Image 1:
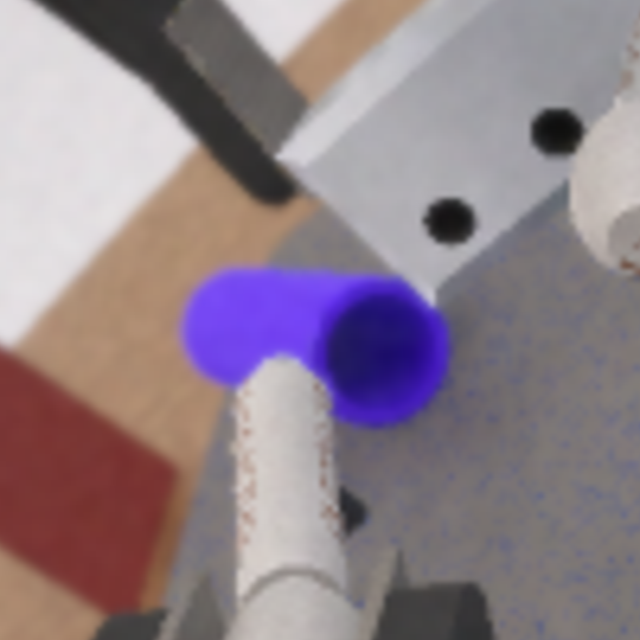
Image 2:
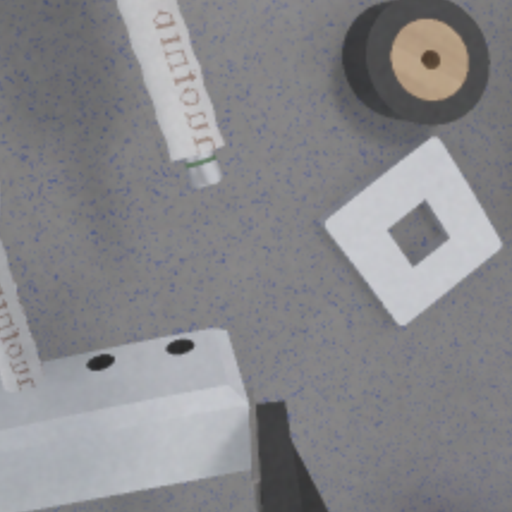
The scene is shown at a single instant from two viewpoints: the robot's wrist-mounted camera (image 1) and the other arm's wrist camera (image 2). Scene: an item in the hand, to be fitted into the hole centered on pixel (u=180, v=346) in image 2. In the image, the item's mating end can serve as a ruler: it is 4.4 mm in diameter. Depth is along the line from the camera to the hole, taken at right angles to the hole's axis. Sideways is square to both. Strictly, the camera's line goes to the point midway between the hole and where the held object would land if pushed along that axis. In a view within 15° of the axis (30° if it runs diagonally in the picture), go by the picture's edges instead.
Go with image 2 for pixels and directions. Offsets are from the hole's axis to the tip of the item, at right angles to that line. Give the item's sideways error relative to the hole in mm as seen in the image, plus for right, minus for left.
+8.1 mm

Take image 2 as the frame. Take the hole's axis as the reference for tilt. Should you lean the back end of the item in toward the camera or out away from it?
toward

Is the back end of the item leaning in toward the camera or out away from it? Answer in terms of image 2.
away

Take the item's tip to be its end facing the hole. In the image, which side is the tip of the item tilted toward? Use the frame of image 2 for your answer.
Right

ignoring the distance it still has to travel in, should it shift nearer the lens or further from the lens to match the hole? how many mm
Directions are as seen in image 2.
further from the lens, 5.3 mm

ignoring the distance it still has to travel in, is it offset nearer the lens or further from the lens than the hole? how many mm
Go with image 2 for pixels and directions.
nearer the lens, 5.3 mm
